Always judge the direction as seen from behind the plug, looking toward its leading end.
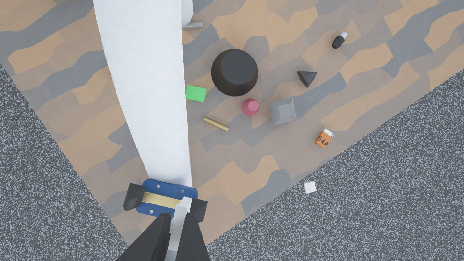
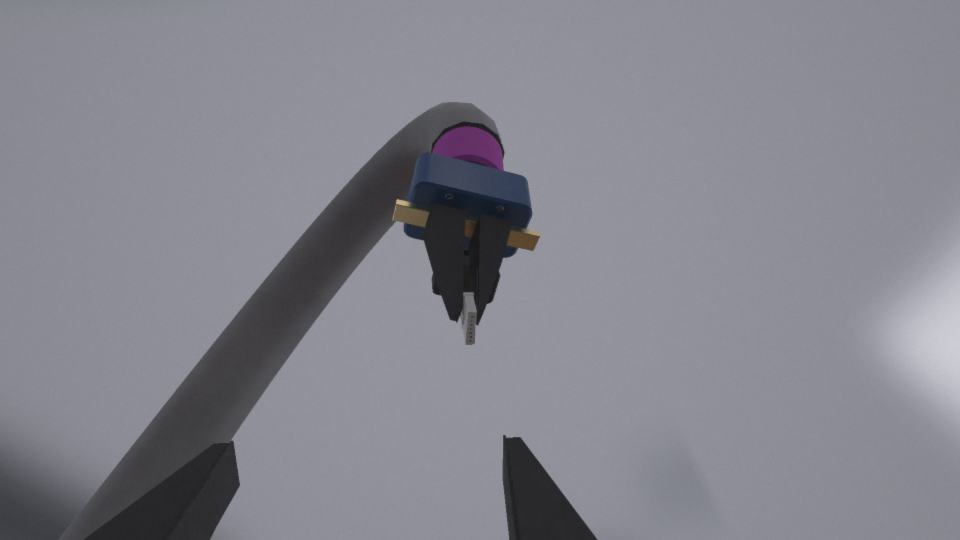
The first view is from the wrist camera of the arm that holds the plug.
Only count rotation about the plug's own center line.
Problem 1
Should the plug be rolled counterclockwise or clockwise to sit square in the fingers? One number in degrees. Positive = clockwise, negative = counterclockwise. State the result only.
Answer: -12
